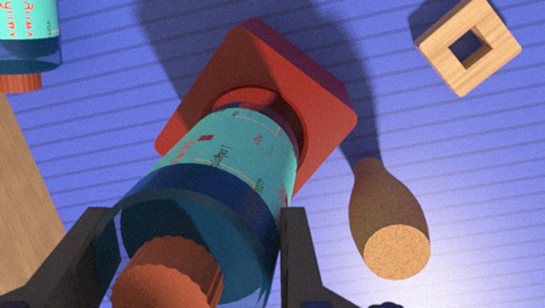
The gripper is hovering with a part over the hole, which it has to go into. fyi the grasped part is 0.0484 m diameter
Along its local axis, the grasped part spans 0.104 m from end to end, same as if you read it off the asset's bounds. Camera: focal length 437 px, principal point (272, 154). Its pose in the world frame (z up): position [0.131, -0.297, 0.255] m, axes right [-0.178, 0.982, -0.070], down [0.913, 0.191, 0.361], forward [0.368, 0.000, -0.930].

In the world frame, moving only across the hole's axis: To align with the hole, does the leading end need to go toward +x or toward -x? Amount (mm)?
-x, 2 mm

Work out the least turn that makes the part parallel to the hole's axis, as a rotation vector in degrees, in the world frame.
[-4, 0, 0]

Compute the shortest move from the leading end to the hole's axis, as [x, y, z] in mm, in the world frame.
[-1.8, 1.2, 0.0]

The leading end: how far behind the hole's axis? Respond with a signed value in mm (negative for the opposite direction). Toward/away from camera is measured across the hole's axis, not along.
2

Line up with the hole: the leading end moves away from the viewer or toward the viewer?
Toward

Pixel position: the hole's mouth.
(252, 140)

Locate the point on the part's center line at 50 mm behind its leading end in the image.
(218, 202)

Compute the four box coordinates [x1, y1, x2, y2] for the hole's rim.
[200, 88, 304, 187]

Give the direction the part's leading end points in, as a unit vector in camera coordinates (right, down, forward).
[0.13, -0.35, 0.93]

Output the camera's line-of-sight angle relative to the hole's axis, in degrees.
21°

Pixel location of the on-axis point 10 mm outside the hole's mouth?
(249, 147)

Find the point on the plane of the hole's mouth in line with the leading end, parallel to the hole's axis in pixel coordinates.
(248, 143)

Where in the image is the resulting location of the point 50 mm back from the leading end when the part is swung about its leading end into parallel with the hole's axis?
(227, 204)
